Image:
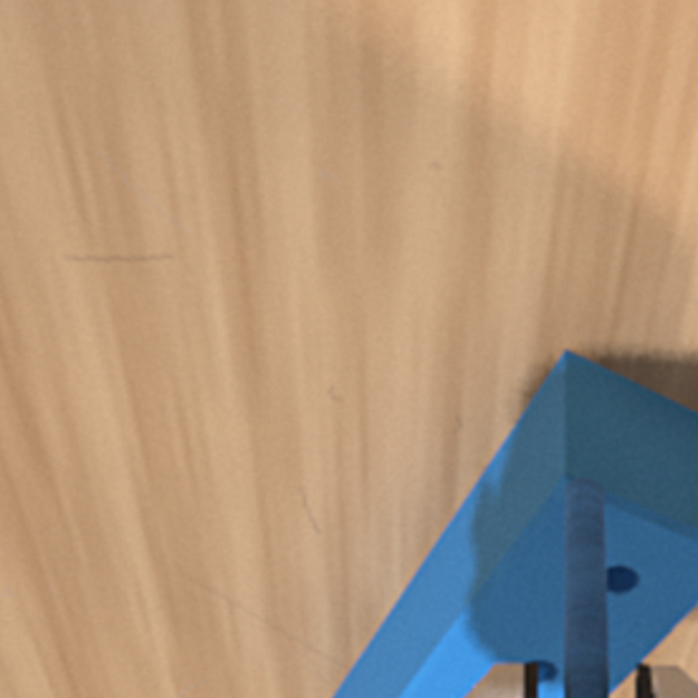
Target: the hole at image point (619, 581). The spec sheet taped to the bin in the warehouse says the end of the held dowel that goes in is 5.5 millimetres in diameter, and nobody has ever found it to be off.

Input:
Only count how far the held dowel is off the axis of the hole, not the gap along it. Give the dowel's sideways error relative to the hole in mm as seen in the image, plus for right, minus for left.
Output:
-4.9 mm
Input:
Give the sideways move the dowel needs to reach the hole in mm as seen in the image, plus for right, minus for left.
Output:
+4.9 mm
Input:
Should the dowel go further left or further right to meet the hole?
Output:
right
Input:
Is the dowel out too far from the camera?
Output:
No
